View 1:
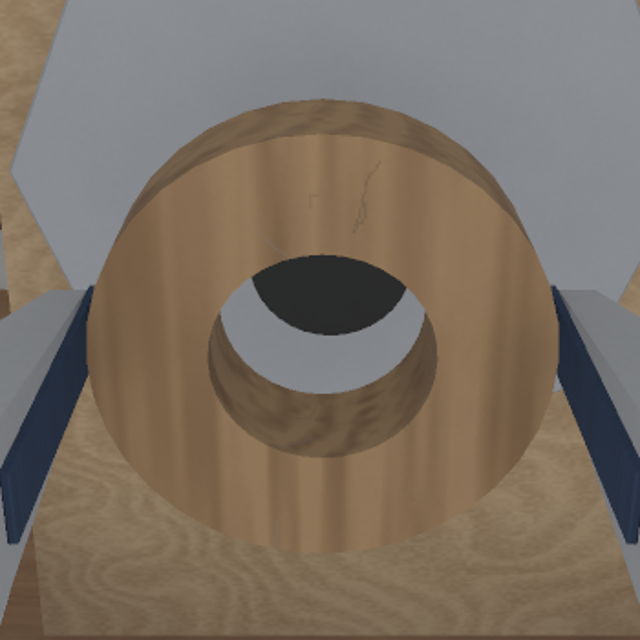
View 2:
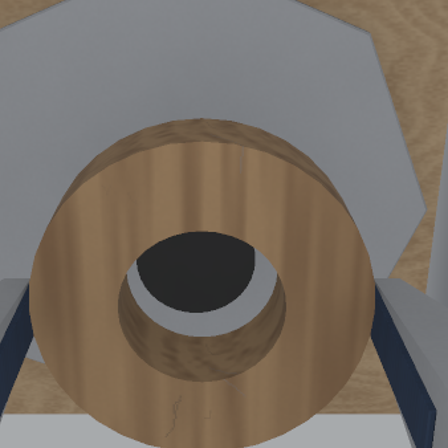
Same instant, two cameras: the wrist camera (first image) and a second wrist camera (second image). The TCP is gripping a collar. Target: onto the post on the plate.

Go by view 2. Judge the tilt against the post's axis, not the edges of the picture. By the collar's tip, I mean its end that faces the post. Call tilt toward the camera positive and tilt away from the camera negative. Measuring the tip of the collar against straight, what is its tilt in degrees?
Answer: -2°

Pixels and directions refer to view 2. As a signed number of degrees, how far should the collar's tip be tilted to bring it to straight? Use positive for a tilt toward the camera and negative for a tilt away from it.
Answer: +2°

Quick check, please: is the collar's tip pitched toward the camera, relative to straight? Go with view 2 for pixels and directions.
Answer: No

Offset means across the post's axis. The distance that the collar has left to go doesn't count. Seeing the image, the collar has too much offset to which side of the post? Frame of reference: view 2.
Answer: The right

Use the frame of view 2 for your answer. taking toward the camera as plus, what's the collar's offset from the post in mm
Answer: +2.3 mm

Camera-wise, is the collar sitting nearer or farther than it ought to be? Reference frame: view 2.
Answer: nearer
